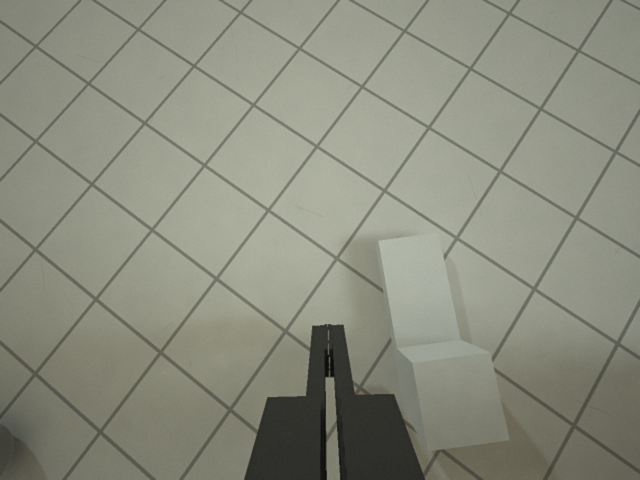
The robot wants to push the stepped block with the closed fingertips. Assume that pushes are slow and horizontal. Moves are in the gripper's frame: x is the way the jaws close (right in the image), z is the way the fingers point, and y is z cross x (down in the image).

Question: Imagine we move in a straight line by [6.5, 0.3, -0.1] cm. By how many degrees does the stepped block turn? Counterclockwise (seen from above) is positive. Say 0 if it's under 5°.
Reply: 0
